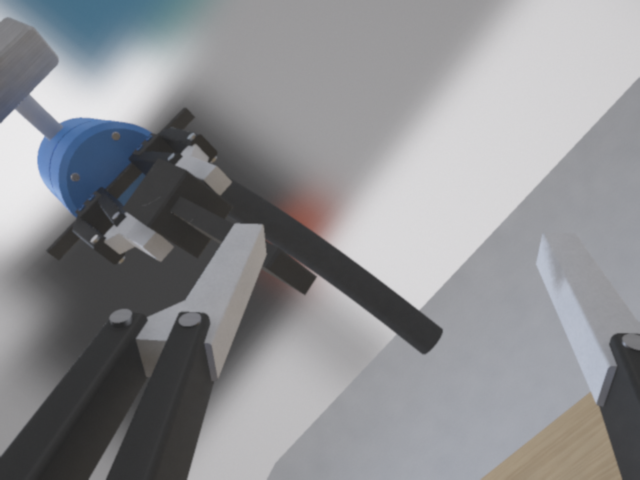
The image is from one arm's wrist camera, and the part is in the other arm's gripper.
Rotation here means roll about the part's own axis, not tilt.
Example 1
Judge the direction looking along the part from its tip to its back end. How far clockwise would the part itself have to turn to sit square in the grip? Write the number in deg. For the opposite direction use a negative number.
+8

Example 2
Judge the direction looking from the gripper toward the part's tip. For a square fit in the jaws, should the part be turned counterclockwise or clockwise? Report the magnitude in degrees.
8 degrees counterclockwise

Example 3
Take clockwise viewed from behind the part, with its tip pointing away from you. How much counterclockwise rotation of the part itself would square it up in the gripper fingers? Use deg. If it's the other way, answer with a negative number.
+8
